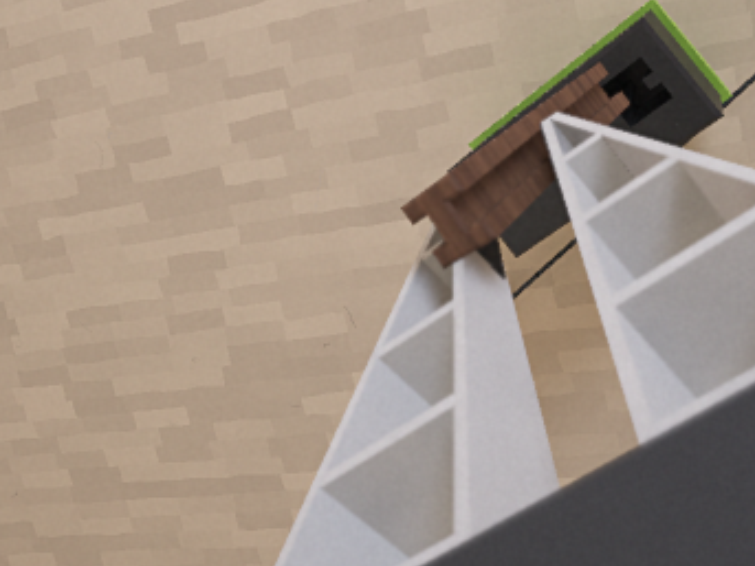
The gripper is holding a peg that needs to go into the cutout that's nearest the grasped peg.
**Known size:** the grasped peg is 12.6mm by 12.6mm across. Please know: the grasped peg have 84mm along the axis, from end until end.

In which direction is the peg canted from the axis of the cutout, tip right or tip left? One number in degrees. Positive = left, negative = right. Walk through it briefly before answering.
Tip at (595,95)
50 mm back along its center line: (523,157)
If it were straight, that would be at (563,138)
The difference has a component of 40.4 px left
At about 5.09 px/mm, that's 40.4 / 5.09 = 7.9 mm
Its back end leans asin(7.9 / 50) = 9° that way, so its tip points right
So: -9
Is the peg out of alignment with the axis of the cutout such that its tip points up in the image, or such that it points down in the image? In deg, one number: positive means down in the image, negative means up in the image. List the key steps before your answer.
Tip at (595,95)
50 mm back along its center line: (523,157)
If it were straight, that would be at (563,138)
The difference has a component of 23.5 px down in the image
At about 4.96 px/mm, that's 23.5 / 4.96 = 4.7 mm
Its back end leans asin(4.7 / 50) = 5° that way, so its tip points up in the image
So: -5
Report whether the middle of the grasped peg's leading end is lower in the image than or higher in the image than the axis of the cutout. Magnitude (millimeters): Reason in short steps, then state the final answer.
Tip at (595,95), cutout at (635,92)
Gap along the axis ≈ 25.2 mm
Pushed straight in, it lands at (606,80)
Its miss has a component of 10.4 px up in the image
Scale that way ≈ 3.52 px/mm
Offset = 10.4 / 3.52 = 3.0 mm
So: Higher, 3.0 mm
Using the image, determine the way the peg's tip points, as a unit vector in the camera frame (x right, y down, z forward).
[0.48, -0.30, 0.82]
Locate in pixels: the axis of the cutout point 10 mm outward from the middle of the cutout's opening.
(632,98)
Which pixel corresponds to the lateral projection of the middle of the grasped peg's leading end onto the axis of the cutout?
(628,109)
